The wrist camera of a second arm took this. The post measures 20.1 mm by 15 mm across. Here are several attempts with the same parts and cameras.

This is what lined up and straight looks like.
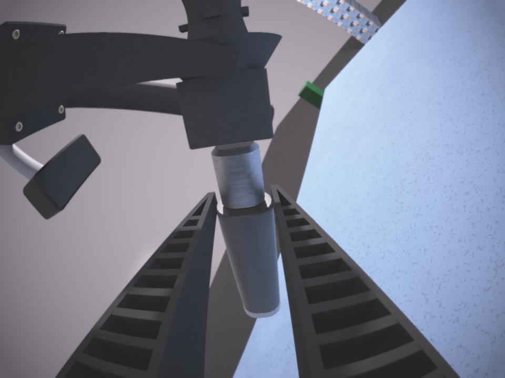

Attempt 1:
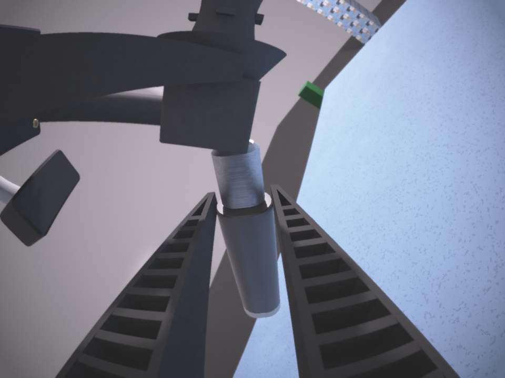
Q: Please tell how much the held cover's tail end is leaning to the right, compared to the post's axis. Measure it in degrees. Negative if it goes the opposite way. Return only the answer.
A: 17.8
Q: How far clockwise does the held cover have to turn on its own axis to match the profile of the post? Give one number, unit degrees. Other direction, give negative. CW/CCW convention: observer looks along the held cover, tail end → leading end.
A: 2.1
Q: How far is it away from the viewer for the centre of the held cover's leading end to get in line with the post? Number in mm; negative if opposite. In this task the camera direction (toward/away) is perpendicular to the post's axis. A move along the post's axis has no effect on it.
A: 3.6
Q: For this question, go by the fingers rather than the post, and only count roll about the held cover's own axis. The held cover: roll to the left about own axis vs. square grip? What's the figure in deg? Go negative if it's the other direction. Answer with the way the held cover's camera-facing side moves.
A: 7.0
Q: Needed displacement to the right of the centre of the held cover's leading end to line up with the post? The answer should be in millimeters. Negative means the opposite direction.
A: 10.3

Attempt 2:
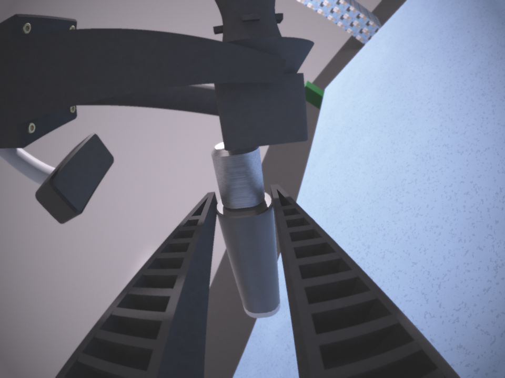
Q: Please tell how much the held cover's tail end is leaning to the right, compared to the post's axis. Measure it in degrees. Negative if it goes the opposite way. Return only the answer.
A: 0.2
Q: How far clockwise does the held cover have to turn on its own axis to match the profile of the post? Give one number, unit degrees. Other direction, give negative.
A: 2.5
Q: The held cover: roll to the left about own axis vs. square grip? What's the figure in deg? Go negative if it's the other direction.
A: 0.0
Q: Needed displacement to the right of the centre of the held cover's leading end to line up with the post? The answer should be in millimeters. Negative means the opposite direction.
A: -12.2
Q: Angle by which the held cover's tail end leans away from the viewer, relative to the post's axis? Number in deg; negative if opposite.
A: 2.9
